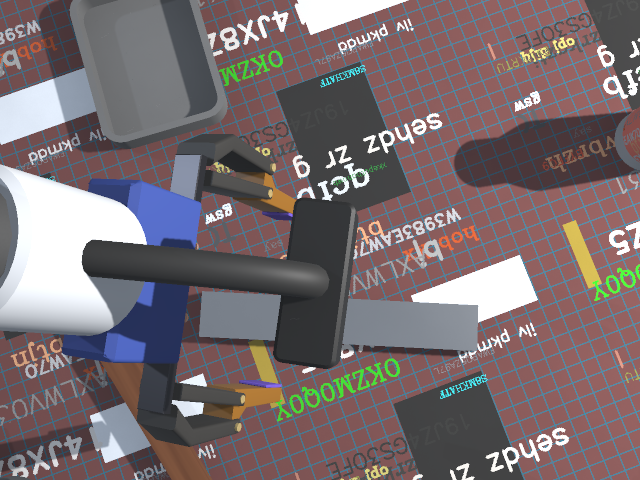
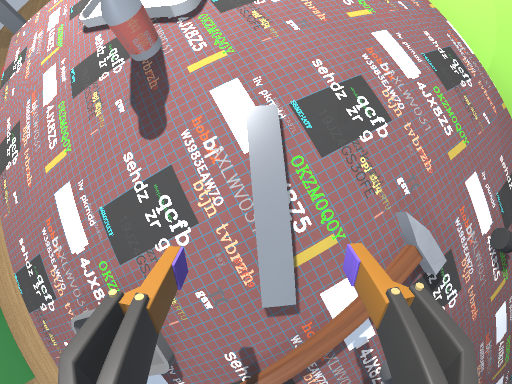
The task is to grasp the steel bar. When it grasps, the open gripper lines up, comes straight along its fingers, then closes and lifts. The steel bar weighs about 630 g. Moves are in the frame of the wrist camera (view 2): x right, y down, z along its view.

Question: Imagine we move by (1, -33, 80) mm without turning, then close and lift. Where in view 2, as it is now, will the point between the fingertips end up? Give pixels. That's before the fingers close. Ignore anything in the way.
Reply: (263, 201)

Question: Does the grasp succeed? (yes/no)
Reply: yes

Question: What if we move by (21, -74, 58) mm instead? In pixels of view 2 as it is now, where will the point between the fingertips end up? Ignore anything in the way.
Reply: (287, 154)

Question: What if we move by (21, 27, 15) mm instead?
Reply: (293, 289)

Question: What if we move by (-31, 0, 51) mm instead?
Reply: (225, 242)

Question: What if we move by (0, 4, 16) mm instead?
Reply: (265, 258)
